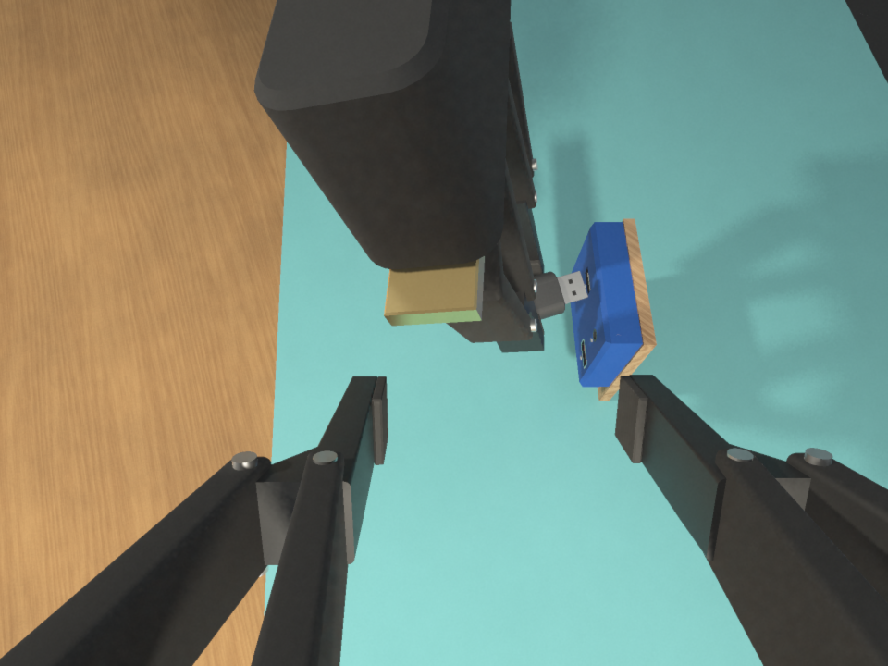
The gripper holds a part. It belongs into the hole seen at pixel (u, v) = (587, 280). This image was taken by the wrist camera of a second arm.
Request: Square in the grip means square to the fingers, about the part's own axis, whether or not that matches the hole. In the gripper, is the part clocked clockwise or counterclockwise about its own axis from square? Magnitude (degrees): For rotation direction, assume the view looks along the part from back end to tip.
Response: clockwise, 20.9 deg
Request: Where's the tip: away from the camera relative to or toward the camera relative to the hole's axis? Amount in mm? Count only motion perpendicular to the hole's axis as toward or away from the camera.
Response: toward, 26 mm
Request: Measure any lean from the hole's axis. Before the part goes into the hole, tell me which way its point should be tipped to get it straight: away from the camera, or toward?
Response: Toward
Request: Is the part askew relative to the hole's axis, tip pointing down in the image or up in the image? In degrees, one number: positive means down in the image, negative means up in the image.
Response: -15.3
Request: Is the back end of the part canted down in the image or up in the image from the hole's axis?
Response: down
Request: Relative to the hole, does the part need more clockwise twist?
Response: No.
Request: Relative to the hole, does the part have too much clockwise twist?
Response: Yes.
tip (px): [582, 284]
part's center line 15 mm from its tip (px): [550, 293]
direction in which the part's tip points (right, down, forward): [0.94, -0.28, 0.18]
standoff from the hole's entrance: 9 mm
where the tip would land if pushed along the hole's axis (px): [603, 284]
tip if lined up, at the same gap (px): [568, 280]
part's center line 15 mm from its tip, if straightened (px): [548, 284]
